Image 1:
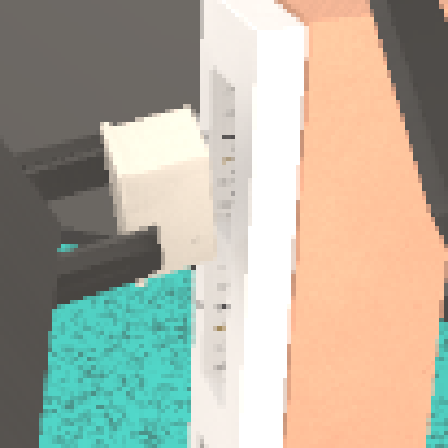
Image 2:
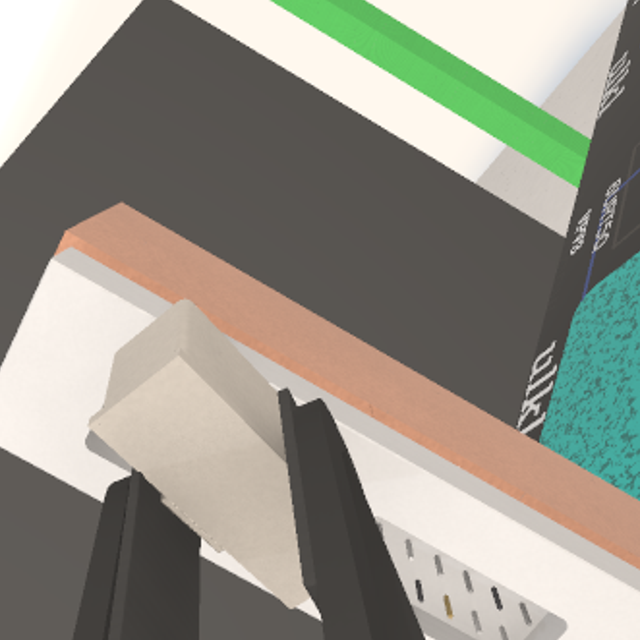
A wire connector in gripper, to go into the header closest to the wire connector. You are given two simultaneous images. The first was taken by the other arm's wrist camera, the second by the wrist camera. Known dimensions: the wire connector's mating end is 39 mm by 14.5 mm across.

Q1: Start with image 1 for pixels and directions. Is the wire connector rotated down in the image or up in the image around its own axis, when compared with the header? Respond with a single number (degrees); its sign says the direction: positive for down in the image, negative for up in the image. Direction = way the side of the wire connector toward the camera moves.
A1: 21

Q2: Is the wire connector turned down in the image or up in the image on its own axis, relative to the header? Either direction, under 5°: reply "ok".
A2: down

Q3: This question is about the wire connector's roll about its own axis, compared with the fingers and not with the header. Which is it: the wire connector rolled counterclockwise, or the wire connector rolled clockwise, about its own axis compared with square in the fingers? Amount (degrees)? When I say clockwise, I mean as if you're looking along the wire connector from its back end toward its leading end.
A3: 15° counterclockwise

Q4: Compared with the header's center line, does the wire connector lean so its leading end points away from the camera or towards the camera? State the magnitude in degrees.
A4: 10° towards

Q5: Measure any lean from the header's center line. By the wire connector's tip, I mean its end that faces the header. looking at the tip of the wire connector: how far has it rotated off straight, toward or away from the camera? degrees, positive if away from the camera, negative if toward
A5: -10°

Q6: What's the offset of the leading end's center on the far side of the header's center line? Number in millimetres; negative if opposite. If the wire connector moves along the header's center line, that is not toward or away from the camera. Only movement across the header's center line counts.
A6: -13.2

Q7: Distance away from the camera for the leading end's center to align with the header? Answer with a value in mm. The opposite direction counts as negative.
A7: 13.2
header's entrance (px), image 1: [220, 155]
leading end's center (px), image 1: [204, 184]
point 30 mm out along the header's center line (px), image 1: [98, 172]
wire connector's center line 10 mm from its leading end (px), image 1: [161, 196]
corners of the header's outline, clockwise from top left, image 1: [211, 65], [236, 89], [230, 244], [207, 214]
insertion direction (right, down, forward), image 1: [0.94, -0.10, 0.32]
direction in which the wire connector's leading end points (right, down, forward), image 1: [0.95, -0.25, 0.16]
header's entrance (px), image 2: [205, 468]
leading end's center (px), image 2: [236, 416]
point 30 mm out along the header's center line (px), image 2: [175, 560]
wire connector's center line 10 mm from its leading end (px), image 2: [238, 453]
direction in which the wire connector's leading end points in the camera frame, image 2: [-0.01, -0.53, 0.85]
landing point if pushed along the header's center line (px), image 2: [243, 394]
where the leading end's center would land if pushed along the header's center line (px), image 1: [244, 178]

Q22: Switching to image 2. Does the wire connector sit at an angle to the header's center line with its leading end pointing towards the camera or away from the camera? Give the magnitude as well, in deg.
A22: 8° towards

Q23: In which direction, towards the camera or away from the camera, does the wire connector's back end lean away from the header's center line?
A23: away
